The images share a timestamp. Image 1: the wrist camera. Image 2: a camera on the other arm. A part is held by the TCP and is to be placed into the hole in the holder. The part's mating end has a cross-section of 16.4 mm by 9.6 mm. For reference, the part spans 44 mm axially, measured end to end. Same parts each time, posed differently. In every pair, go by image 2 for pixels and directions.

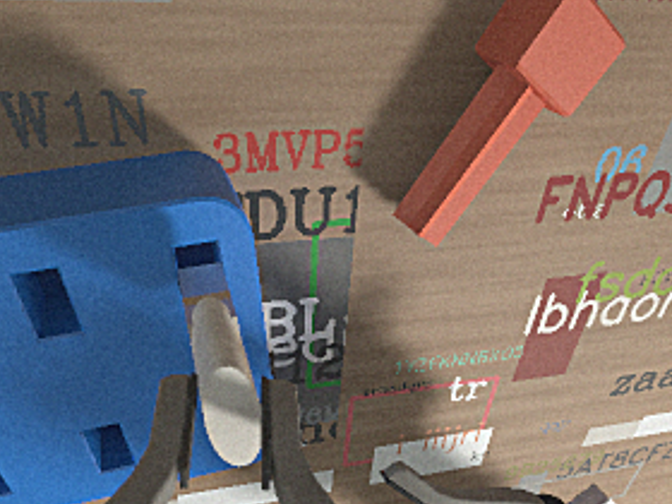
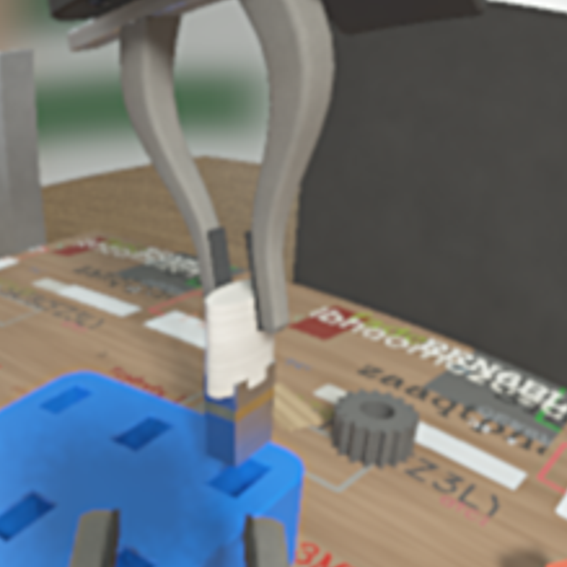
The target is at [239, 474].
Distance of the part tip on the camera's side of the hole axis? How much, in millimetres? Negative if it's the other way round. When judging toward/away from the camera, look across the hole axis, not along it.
0
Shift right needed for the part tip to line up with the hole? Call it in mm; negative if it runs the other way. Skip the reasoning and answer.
0
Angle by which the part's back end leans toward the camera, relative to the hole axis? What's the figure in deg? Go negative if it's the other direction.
0

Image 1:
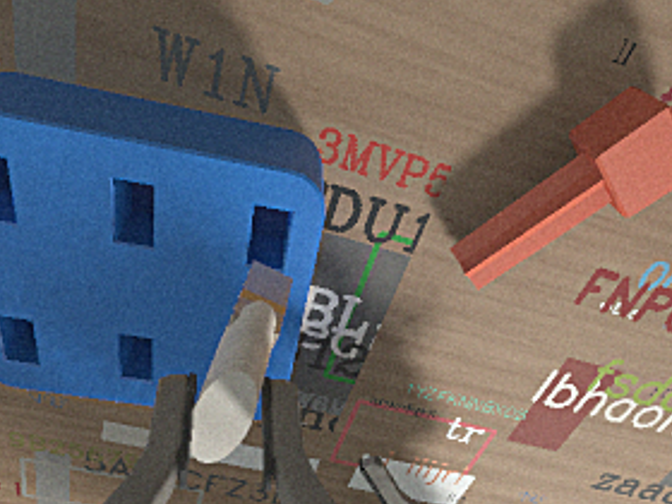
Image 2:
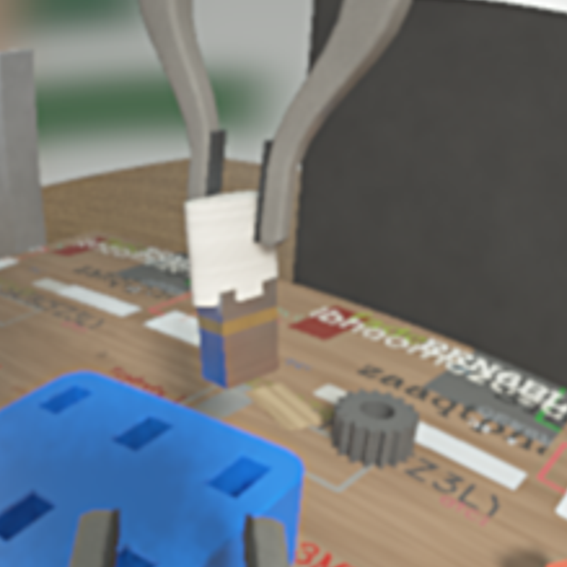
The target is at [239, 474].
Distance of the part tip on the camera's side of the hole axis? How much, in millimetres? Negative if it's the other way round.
0
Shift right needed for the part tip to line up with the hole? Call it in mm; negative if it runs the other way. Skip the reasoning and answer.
0
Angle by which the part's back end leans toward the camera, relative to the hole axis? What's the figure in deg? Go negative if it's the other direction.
-4

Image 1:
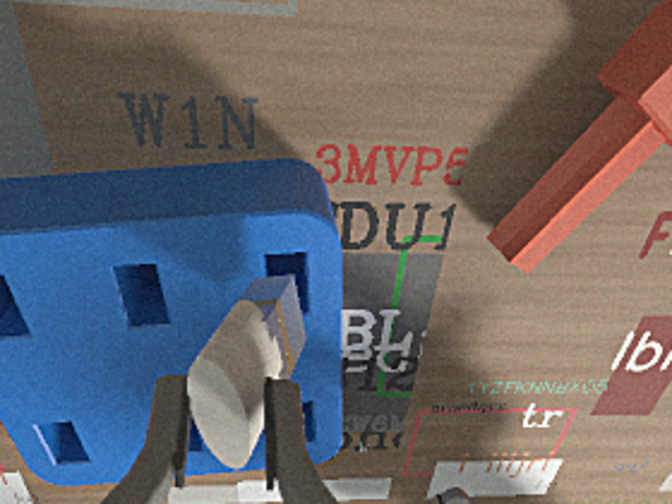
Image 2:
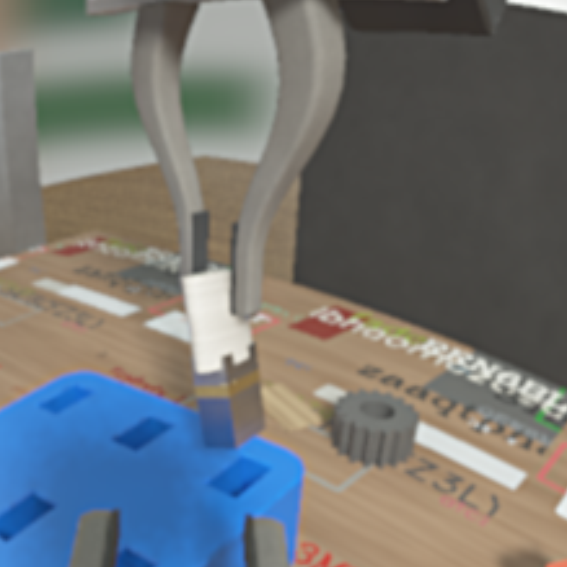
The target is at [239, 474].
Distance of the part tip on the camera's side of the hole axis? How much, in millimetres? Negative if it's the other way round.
-1
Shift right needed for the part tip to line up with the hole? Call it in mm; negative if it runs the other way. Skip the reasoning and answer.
1
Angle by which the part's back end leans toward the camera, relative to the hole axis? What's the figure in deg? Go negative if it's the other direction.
-15

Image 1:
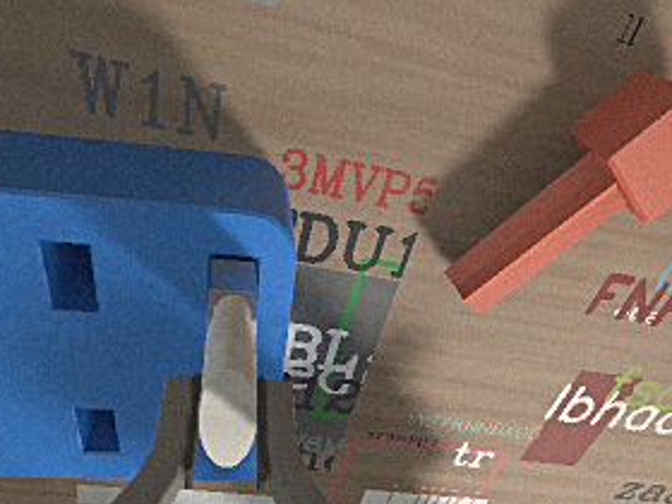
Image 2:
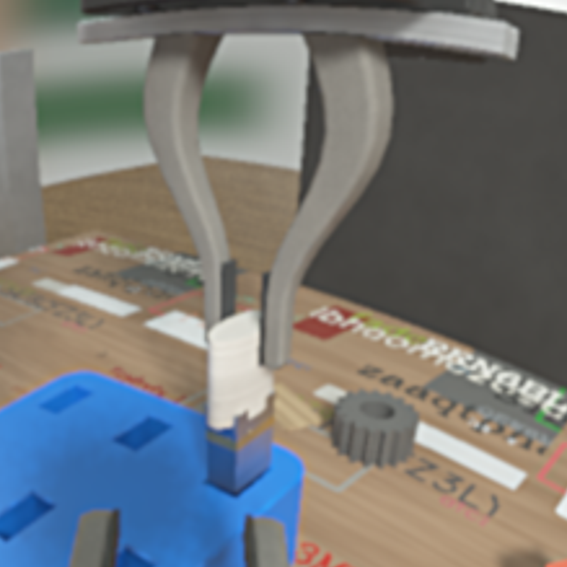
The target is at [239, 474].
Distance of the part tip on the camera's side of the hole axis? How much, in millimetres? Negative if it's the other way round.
0
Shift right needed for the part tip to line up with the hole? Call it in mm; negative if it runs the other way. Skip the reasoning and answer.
0
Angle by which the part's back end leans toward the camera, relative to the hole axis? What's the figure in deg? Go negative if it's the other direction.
0

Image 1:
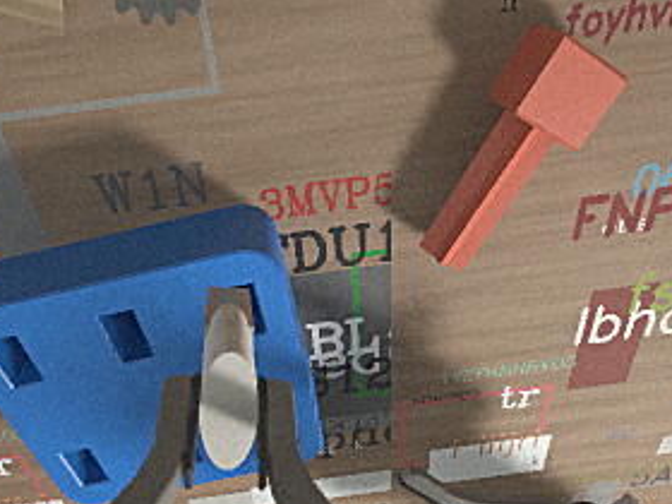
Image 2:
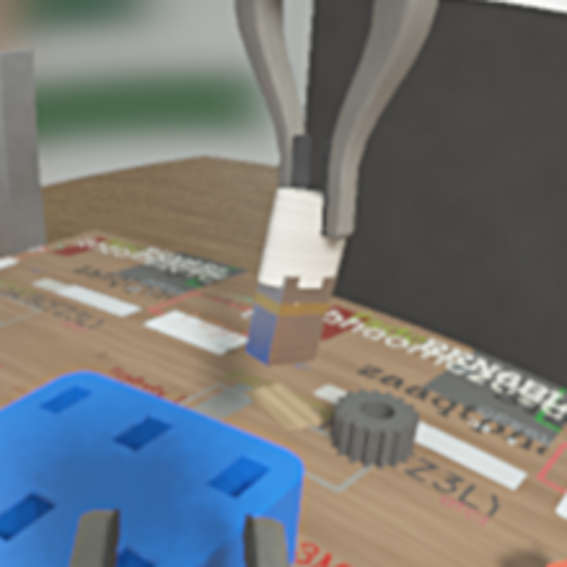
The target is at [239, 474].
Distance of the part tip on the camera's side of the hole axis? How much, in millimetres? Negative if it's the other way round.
-13
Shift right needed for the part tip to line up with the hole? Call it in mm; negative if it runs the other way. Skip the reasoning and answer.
-9
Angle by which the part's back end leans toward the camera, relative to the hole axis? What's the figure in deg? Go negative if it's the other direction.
-5
